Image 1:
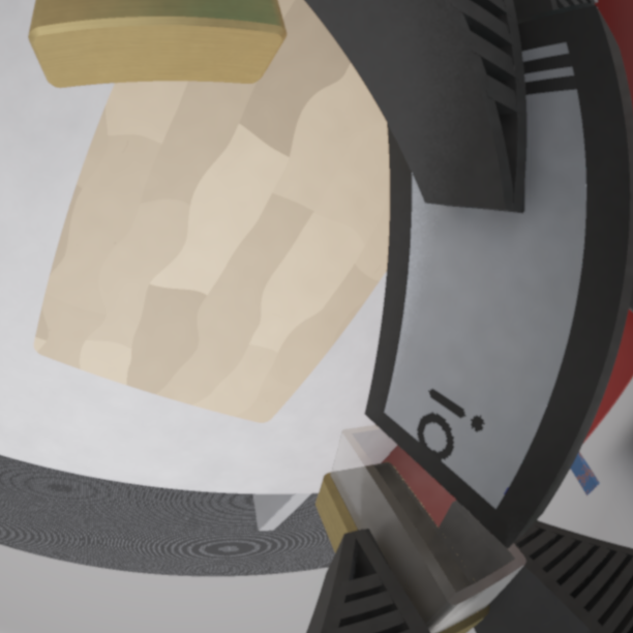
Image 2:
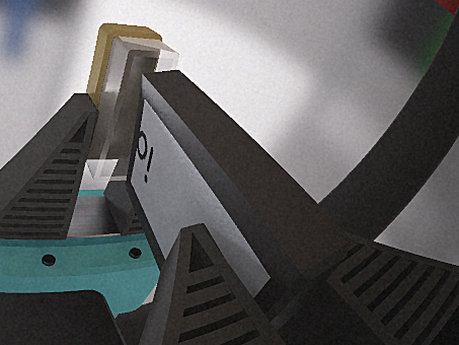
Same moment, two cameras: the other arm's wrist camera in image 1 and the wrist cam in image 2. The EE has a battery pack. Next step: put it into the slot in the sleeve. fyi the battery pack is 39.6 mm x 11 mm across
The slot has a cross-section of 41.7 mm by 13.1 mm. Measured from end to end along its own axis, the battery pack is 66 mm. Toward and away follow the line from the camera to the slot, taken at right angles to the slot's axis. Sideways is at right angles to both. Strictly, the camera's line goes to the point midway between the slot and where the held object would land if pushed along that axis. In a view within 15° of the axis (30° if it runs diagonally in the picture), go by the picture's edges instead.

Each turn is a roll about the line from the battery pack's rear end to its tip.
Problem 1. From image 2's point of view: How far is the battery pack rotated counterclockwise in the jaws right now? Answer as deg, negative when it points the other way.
3
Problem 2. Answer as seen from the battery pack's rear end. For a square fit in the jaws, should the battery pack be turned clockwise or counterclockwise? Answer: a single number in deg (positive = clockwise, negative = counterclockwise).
3
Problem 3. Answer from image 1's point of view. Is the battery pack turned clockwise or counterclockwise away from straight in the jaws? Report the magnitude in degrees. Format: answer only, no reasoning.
3° counterclockwise
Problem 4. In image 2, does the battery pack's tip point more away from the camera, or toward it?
Away
